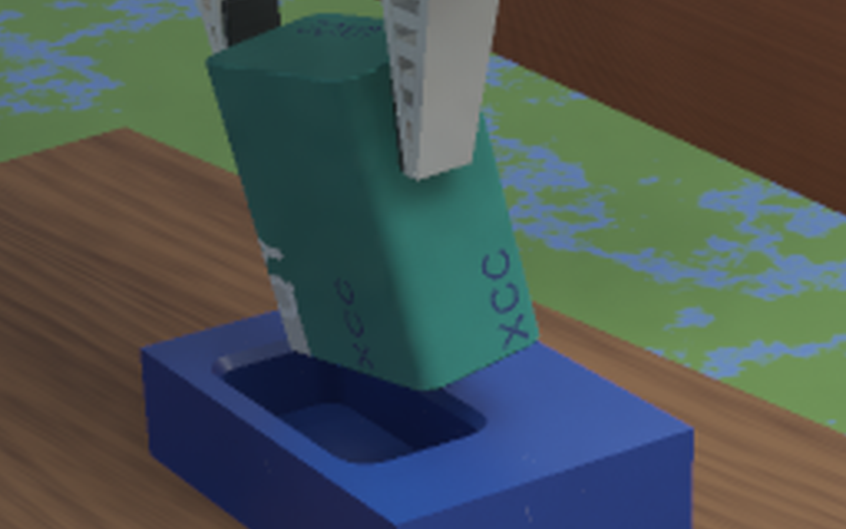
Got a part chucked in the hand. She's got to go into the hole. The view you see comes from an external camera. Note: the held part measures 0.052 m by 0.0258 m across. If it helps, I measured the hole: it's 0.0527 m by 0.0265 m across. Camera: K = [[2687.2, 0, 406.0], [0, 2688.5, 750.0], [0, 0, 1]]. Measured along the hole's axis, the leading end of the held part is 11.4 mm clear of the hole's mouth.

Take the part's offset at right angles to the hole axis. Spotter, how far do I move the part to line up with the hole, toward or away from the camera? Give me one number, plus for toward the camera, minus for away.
-4.8 mm
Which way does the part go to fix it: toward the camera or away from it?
Away from the camera, 4.8 mm.
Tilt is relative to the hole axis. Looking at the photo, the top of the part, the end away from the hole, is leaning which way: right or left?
left
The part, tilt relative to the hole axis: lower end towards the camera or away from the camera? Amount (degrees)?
Towards, 4 degrees
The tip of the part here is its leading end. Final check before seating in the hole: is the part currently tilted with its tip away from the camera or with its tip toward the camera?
It is tilted with its tip 4° toward the camera.
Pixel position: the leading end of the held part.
[411, 343]
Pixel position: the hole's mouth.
[345, 393]
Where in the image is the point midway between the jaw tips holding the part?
[340, 119]
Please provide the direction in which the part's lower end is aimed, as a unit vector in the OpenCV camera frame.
[0.26, 0.85, 0.45]
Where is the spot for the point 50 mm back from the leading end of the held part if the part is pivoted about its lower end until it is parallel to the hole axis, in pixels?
[401, 67]
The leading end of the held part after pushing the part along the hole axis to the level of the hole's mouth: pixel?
[414, 401]
